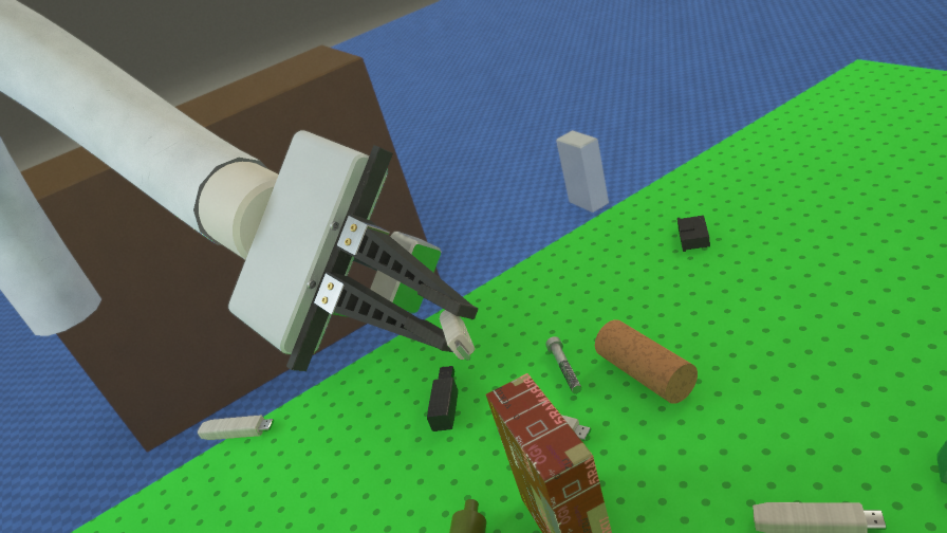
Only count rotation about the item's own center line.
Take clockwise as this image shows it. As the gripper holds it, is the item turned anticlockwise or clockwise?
Clockwise
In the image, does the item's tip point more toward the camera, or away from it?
Toward
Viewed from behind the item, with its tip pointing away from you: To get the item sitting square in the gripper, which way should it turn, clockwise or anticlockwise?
Clockwise
